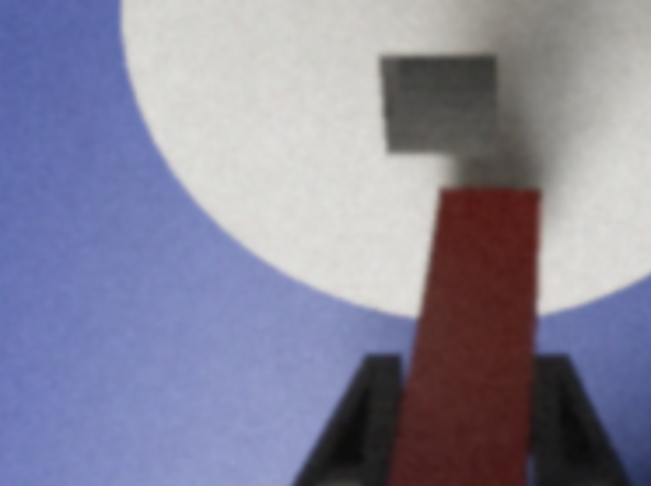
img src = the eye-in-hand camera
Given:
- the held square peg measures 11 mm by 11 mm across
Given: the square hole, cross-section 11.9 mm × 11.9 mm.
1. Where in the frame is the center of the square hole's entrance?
[439, 106]

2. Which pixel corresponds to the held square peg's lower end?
[491, 229]

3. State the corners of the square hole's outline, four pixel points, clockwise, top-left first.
[377, 54], [497, 54], [498, 155], [385, 155]

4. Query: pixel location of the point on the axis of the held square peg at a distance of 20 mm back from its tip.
[478, 350]

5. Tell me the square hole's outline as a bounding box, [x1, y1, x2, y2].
[377, 54, 498, 155]

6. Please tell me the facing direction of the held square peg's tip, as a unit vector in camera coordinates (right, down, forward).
[0.05, -0.65, 0.76]

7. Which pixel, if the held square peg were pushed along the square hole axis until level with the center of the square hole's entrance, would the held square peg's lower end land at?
[491, 218]

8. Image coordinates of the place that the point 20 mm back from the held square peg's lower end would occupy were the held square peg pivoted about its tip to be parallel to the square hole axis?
[486, 354]

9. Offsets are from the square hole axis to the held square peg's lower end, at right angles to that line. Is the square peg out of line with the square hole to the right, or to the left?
right

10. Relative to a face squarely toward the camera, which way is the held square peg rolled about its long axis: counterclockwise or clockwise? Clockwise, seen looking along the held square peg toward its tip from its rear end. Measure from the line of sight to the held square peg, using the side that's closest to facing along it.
counterclockwise

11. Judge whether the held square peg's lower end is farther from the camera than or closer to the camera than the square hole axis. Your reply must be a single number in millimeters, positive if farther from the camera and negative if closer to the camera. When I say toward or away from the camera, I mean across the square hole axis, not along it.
13.7

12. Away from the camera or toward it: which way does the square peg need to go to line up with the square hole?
toward

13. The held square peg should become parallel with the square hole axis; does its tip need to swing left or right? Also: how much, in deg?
2.3° left

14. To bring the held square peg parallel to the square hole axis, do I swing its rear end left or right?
right

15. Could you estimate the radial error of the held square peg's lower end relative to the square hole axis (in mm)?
15.1
